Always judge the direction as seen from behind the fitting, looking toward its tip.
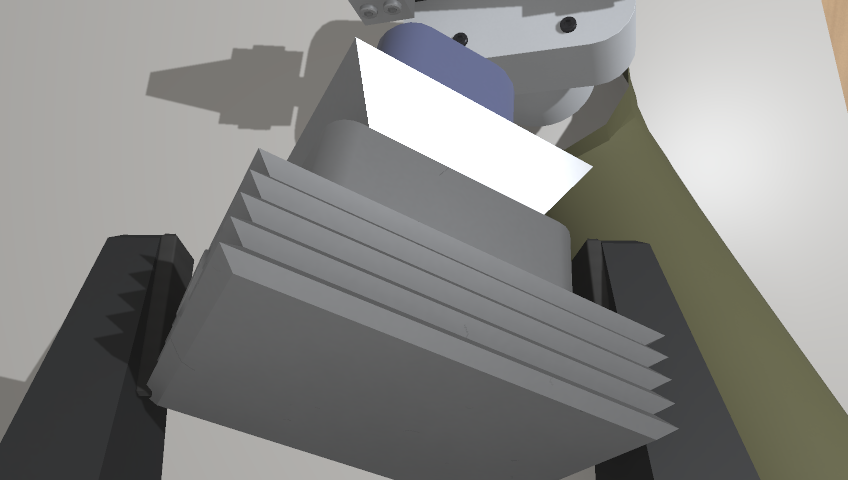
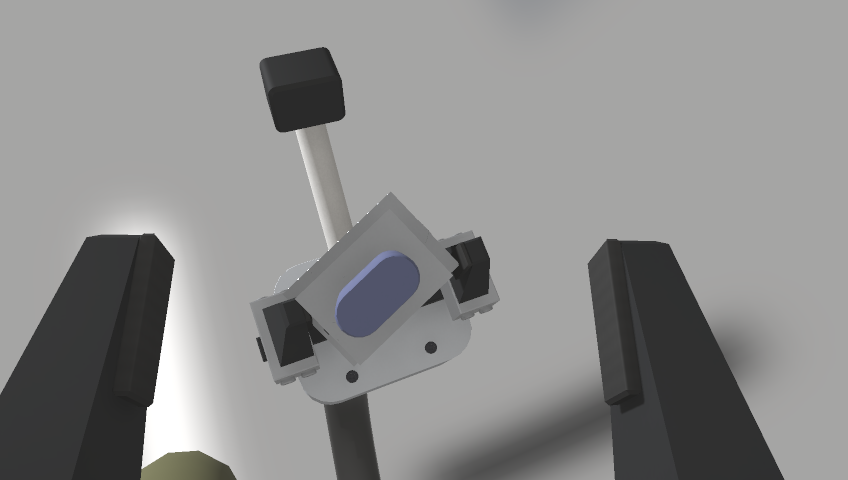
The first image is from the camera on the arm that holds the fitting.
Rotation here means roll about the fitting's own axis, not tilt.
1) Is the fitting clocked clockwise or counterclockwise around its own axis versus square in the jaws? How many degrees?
26 degrees clockwise

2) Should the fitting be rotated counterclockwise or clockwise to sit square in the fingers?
Counterclockwise
